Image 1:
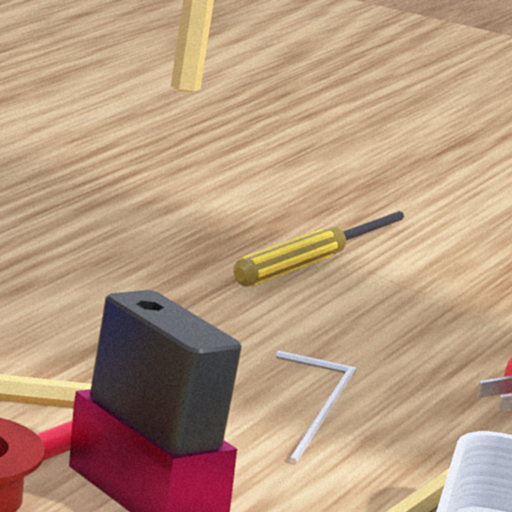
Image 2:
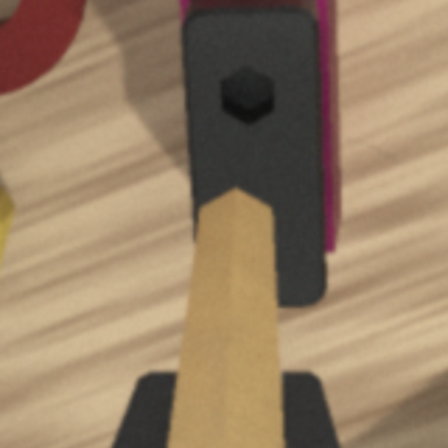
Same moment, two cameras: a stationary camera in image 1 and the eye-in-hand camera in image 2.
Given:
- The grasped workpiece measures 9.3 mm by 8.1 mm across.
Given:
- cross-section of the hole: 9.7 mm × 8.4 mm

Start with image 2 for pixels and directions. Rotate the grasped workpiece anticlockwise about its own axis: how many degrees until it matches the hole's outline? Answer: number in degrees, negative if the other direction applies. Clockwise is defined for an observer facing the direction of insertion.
+2
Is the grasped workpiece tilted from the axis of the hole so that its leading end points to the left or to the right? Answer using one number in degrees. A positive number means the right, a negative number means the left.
-1
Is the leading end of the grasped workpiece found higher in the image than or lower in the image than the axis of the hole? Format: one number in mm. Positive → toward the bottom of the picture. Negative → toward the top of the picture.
-1.1
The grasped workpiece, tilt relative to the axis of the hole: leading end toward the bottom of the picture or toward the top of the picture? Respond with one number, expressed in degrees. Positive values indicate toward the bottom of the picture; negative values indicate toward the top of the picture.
+3
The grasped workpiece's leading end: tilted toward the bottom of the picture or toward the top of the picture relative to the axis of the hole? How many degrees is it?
Down, 3 degrees
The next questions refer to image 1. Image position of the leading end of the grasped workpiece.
(185, 89)
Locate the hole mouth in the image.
(150, 305)
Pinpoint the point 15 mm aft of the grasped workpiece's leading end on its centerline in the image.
(192, 41)
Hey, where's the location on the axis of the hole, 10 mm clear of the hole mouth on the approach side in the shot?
(155, 276)
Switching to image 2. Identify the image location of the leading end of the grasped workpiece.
(236, 227)
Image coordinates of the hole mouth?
(247, 95)
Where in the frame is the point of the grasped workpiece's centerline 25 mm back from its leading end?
(233, 290)
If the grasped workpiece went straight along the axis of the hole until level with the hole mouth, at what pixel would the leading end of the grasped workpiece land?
(247, 89)
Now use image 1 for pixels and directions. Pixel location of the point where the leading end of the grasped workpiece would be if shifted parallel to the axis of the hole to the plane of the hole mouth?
(148, 304)
